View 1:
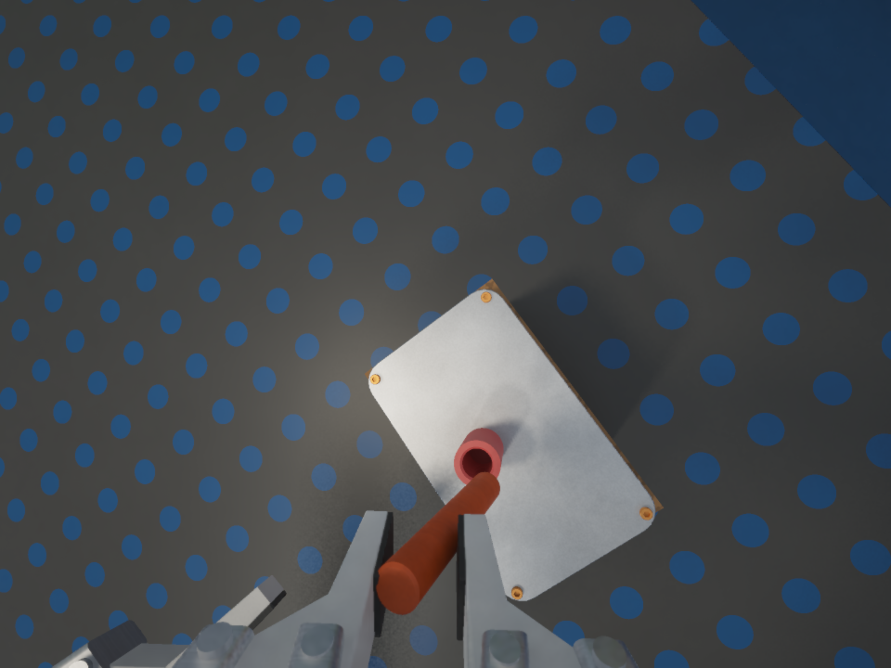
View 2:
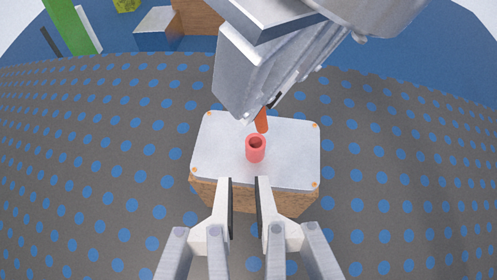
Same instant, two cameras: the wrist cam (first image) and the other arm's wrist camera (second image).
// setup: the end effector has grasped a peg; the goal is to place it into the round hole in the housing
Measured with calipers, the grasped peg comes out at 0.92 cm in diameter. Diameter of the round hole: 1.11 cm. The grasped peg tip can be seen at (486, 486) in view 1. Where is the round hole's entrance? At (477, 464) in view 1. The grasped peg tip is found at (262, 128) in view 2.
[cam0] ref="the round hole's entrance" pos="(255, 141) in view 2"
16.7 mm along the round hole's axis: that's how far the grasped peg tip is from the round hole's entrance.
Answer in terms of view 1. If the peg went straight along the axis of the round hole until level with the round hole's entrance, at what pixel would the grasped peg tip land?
(490, 470)
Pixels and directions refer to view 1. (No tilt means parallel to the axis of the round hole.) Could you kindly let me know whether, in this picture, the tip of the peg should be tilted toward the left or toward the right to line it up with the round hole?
The tip should be tilted toward the left.
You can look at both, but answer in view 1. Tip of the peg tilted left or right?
Right
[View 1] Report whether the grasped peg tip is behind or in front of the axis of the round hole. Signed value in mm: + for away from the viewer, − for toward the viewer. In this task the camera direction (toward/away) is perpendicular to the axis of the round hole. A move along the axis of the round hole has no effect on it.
0.4
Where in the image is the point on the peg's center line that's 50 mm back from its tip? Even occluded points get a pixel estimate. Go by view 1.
(418, 563)
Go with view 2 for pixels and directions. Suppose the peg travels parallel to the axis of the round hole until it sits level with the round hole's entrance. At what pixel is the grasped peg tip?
(261, 139)
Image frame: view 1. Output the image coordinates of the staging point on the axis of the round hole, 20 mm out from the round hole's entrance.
(470, 482)
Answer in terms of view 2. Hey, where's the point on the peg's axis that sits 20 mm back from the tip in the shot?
(259, 116)
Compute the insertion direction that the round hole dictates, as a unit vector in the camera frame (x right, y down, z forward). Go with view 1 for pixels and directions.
[0.19, 0.04, 0.98]
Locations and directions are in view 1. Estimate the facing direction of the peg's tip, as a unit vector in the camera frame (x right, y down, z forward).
[0.38, 0.04, 0.93]
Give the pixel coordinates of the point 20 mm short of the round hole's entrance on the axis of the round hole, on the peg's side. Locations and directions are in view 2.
(256, 128)
